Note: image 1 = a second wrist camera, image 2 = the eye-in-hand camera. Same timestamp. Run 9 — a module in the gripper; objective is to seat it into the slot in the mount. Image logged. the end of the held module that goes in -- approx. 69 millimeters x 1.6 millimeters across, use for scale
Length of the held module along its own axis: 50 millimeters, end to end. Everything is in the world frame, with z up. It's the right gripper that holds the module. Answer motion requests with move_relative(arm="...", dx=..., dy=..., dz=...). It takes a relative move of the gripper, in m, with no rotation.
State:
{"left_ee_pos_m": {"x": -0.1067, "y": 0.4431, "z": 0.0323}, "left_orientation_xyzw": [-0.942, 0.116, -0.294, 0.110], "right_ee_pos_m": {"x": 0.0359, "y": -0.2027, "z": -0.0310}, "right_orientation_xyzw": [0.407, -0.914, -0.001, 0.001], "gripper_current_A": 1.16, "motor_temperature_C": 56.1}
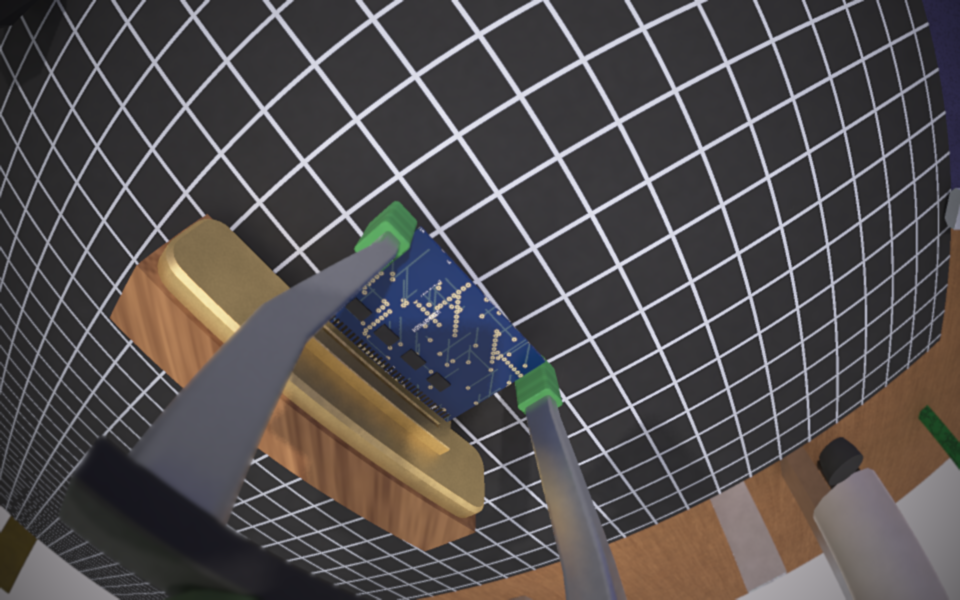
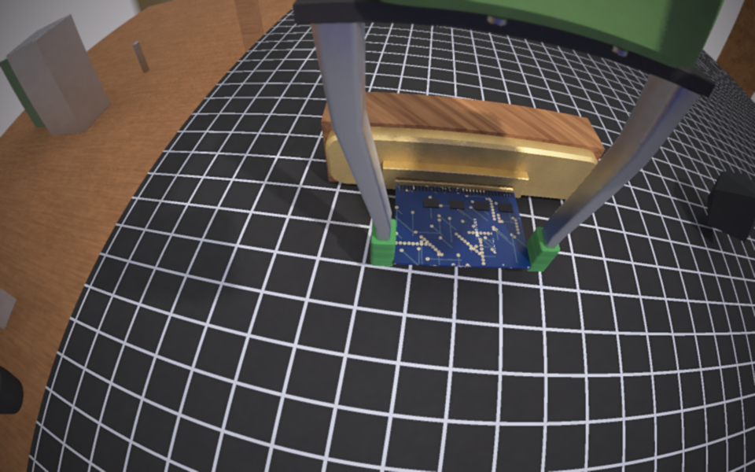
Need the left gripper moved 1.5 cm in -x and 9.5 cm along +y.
move_relative(arm="left", dx=-0.0150, dy=0.0950, dz=0.0000)
